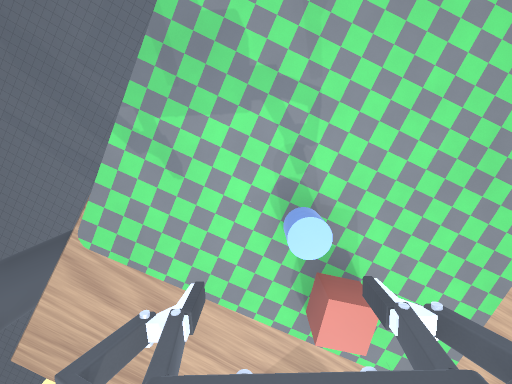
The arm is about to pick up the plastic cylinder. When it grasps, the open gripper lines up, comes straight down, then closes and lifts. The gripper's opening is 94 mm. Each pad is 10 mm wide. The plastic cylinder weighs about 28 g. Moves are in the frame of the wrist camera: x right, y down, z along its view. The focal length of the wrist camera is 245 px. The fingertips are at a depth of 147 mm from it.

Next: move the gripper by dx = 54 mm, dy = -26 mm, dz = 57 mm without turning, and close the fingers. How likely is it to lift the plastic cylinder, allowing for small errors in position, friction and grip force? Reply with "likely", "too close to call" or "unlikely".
too close to call

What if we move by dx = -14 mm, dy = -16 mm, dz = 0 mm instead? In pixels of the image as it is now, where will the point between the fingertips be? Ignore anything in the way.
(259, 261)

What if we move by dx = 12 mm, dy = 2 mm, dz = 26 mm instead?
(295, 276)

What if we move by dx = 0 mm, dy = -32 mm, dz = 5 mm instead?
(282, 232)

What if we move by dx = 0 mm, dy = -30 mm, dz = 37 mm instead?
(277, 229)

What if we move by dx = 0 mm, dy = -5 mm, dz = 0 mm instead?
(283, 280)

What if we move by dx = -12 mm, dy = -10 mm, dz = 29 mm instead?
(261, 258)

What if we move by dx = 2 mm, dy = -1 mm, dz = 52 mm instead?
(277, 261)
